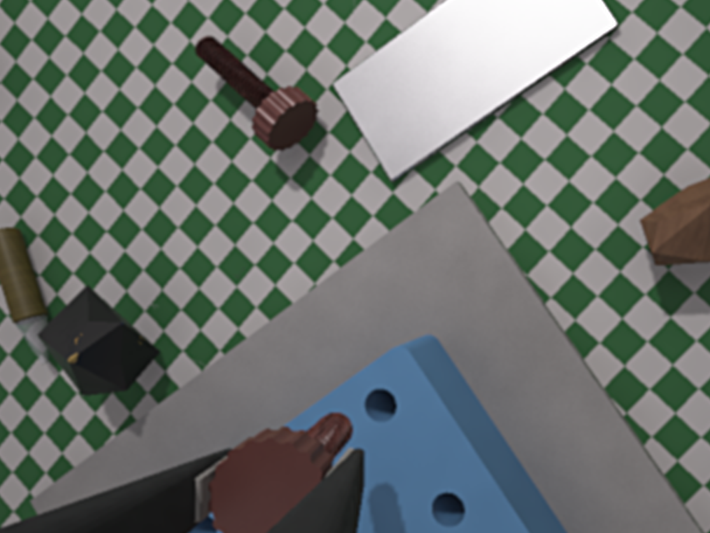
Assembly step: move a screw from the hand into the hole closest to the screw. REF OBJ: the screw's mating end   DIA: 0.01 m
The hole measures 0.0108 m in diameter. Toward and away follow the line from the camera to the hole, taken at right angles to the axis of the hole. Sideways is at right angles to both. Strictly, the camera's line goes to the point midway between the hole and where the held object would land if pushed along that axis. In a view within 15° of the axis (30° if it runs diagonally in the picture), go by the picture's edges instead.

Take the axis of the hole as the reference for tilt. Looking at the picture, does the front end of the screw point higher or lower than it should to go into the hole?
higher

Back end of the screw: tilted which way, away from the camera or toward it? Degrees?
Toward the camera, 9°

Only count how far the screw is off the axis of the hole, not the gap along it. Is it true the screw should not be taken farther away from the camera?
Yes
